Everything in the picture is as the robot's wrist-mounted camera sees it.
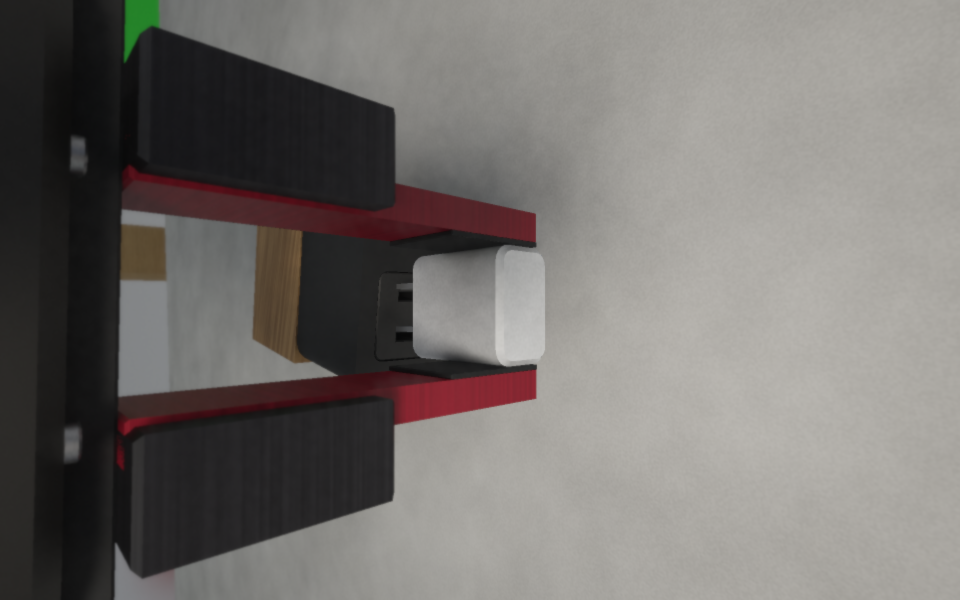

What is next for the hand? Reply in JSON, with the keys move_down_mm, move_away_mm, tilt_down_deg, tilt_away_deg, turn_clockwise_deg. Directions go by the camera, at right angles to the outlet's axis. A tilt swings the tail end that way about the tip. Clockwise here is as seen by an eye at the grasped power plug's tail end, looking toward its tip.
{"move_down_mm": 2.3, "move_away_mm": 3.9, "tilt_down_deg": 9, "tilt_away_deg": -1, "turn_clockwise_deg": -1}
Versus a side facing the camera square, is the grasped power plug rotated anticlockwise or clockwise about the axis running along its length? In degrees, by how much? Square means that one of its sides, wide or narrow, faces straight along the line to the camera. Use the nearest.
Clockwise, 1°
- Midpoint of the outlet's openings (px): (408, 316)
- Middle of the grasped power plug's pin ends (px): (404, 307)
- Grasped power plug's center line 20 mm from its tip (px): (446, 307)
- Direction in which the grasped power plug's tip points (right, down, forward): [-0.70, 0.02, 0.71]
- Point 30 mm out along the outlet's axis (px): (468, 333)
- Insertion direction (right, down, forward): [-0.66, -0.13, 0.74]
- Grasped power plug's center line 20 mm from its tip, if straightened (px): (443, 317)
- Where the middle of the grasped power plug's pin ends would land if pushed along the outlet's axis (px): (399, 306)
